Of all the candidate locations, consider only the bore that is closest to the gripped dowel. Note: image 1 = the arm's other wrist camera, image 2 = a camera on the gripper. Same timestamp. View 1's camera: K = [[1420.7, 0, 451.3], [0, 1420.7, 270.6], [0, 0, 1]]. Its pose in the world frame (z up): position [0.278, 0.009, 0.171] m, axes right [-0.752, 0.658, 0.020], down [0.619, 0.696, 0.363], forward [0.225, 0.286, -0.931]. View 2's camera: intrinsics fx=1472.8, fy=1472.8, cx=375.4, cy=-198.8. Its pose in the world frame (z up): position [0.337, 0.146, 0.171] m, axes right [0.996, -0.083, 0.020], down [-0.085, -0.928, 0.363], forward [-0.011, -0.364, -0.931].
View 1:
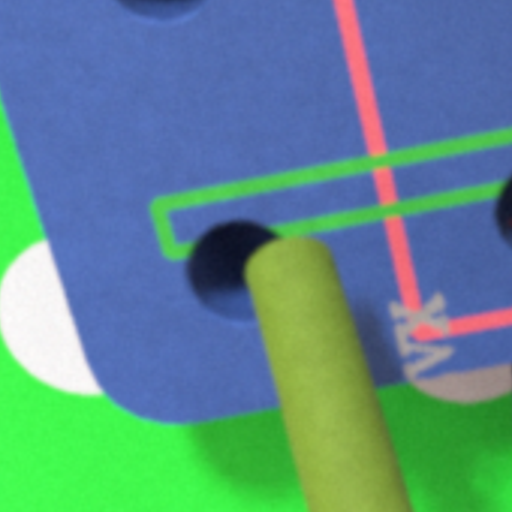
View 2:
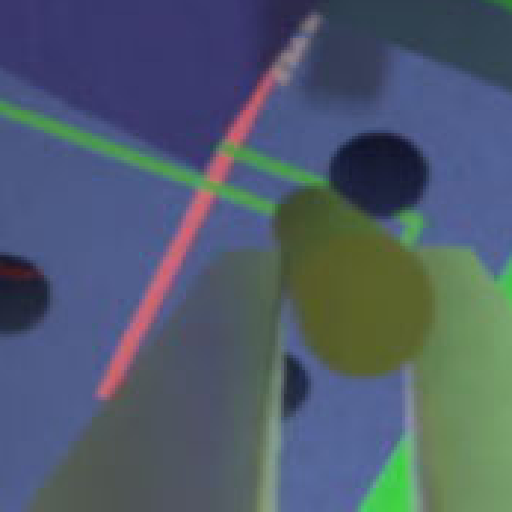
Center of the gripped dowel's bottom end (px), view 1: (290, 266)
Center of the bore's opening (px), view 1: (242, 273)
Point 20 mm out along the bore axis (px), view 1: (218, 347)
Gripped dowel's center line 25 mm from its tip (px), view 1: (347, 465)
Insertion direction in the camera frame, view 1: [-0.02, -0.36, 0.93]
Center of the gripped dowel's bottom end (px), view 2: (311, 227)
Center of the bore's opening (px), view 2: (378, 176)
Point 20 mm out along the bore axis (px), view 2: (382, 287)
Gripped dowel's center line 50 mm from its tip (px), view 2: (341, 270)
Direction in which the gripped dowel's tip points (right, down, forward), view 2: [-0.09, 0.21, 0.97]
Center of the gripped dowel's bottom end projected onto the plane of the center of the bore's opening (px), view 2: (313, 176)
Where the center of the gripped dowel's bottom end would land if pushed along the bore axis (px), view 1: (297, 234)
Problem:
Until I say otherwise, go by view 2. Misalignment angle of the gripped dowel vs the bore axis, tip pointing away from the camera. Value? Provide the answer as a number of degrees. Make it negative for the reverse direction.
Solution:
33
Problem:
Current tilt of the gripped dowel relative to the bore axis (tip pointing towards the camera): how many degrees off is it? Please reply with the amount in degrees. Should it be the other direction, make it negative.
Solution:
-33
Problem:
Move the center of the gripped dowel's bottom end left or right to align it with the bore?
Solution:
Right
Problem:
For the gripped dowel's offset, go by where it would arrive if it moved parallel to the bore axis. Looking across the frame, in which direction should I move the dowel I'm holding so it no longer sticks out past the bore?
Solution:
To the right.
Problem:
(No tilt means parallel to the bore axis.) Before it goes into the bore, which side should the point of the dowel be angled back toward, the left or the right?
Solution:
It should be angled back toward the right.
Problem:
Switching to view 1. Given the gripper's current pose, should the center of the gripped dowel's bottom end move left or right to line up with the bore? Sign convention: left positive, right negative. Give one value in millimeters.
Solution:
4.8
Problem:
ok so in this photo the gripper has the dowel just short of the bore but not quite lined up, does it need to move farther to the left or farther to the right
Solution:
farther to the left
